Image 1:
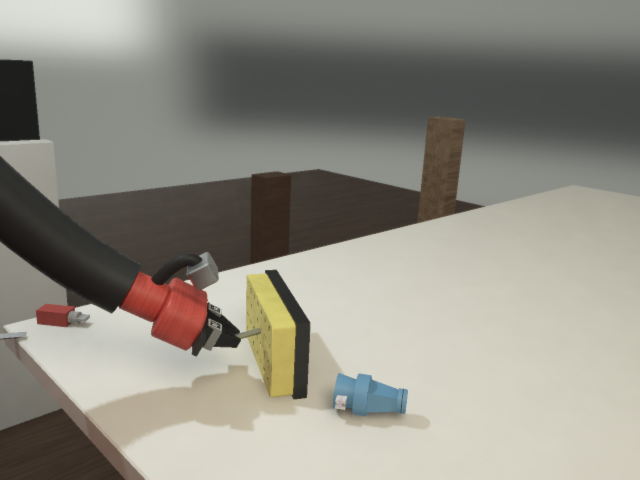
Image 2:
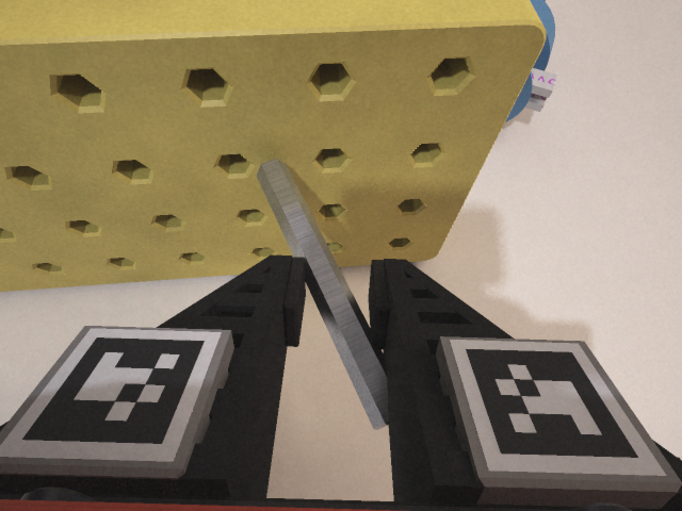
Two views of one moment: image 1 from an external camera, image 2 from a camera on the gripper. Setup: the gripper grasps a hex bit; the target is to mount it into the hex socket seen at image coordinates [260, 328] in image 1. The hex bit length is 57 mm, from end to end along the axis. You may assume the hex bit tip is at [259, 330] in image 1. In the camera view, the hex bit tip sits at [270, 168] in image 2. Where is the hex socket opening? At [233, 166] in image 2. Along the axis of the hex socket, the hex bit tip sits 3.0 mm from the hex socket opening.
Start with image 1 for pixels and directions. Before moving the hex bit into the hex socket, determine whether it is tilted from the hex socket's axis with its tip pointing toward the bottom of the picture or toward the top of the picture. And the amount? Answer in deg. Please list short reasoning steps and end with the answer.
Tip at [259, 330]
20 mm back along its center line: [244, 334]
If it were straight, that would be at [242, 332]
The difference has a component of 2.9 px toward the bottom of the picture
At about 0.89 px/mm, that's 2.9 / 0.89 = 3.3 mm
Its rear end leans asin(3.3 / 20) = 9° that way, so its tip points toward the top of the picture
Final answer: Up, 9°
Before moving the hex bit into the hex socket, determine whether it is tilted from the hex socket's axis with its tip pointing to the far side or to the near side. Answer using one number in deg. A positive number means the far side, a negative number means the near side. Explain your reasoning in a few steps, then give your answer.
If it were straight, the hex bit would be seen about 80° from end-on
It's seen about 63° from end-on
Its rear end leans 80 - 63 = 17° to the near side, so its tip points to the far side
Final answer: 17
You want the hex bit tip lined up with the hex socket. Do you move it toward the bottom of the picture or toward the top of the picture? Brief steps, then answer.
Tip at [259, 330], hex socket at [260, 328]
Gap along the axis ≈ 3.0 mm
Pushed straight in, it lands at [262, 330]
Its miss has a component of 1.6 px toward the bottom of the picture
Scale that way ≈ 0.87 px/mm
Offset = 1.6 / 0.87 = 1.8 mm
Final answer: Up
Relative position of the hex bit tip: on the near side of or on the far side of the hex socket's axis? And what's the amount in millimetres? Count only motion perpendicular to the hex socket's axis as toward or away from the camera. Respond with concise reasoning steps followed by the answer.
Image 1: tip at [259, 330], hex socket at [260, 328]
Image 2: tip at [270, 168], hex socket at [233, 166]
Let g be the gap along the axis, d the offset away from image 1's camera, and s the offset downward in image 1
s ≈ 1.8 mm
In image 1 it looks 1.4 mm out along the axis: 0.98 g + 0.18 d = 1.4
In image 2 it looks 7.8 mm across the axis (right is positive): -0.76 d + 0.65 s = 7.8
Solving: g = 3.0 mm, d = -8.7 mm
Final answer: Near side, 8.7 mm
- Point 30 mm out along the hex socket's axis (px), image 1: [235, 331]
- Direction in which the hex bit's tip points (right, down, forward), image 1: [0.80, -0.15, 0.58]
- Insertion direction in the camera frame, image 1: [0.96, -0.04, 0.29]
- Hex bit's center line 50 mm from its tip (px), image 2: [374, 381]
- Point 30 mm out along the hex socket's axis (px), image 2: [227, 287]
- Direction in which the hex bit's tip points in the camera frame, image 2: [-0.42, -0.81, 0.40]
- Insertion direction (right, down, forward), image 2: [-0.09, -0.88, 0.46]
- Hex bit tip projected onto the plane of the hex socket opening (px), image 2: [270, 158]
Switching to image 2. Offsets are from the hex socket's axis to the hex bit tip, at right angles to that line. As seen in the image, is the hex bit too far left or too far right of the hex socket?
Too far right
